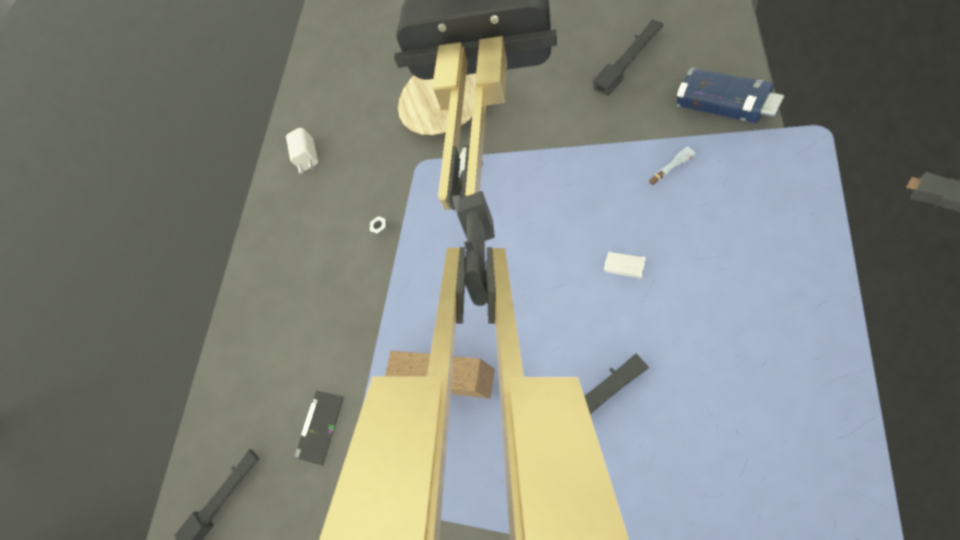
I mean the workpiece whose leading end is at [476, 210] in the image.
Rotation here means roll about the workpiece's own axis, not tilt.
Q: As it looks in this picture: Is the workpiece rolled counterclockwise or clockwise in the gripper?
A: counterclockwise
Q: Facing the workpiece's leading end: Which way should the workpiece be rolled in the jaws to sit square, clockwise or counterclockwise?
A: counterclockwise
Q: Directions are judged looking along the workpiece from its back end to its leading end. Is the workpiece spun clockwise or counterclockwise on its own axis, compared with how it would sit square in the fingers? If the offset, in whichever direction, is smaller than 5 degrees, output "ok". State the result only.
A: counterclockwise
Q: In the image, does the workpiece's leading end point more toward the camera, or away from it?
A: away
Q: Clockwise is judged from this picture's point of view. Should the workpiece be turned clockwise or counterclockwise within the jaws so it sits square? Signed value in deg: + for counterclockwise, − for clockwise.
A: -20
